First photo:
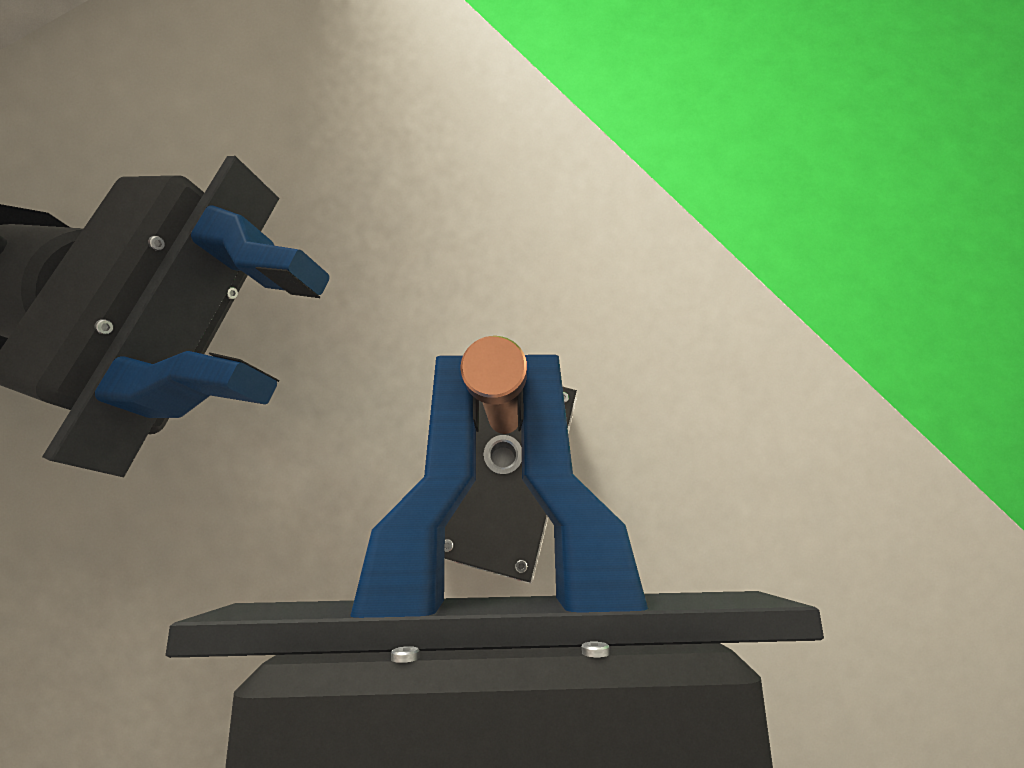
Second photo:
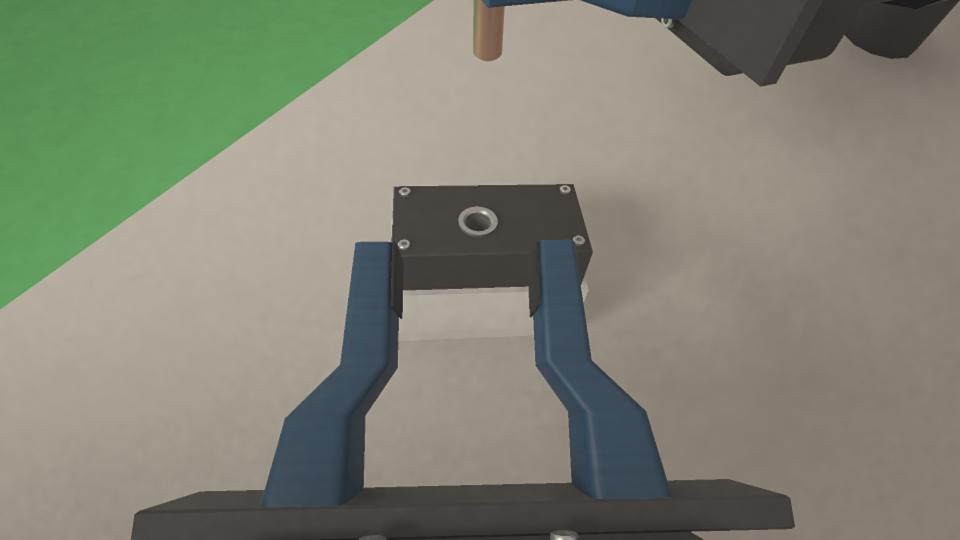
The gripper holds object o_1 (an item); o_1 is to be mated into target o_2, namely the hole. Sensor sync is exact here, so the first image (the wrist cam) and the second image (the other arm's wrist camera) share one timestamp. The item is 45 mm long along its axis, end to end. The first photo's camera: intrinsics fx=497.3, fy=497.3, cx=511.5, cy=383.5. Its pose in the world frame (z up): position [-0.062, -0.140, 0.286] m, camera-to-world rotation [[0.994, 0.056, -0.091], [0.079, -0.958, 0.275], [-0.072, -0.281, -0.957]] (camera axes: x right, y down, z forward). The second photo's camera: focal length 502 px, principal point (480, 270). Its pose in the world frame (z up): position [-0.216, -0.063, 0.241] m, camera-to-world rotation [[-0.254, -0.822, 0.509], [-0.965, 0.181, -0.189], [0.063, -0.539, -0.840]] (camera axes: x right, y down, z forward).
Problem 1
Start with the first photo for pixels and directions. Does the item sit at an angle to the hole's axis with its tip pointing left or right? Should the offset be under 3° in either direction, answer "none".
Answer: Right

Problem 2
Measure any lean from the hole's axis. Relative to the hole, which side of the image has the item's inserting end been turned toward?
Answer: Right

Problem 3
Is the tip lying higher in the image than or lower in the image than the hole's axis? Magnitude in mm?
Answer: Higher, 1 mm

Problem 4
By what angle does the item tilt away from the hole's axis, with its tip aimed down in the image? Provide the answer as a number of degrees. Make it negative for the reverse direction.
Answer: +4

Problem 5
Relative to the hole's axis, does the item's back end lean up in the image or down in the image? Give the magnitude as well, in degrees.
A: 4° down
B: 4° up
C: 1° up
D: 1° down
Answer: B
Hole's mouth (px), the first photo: (503, 454)
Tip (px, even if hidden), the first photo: (504, 419)
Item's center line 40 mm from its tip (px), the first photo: (495, 372)
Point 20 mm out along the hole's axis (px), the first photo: (503, 448)
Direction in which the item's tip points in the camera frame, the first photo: [0.04, 0.32, 0.95]
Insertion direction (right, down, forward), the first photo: [-0.02, 0.26, 0.97]
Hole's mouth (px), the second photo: (478, 220)
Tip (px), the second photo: (487, 54)
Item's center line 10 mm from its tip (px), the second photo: (488, 24)
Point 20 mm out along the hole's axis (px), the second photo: (480, 186)
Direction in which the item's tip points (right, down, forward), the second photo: [-0.01, 0.55, 0.83]
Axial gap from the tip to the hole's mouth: 77 mm
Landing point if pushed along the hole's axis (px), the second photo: (475, 221)
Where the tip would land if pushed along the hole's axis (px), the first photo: (503, 451)
